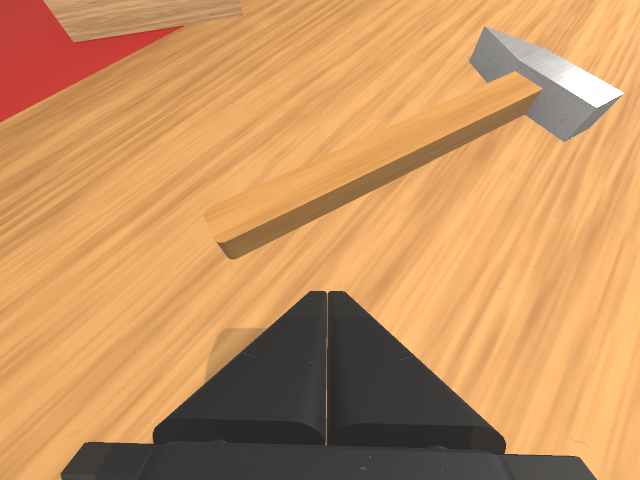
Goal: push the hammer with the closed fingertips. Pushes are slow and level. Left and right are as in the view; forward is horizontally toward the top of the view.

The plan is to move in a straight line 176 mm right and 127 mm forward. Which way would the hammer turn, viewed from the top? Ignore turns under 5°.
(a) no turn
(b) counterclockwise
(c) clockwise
b
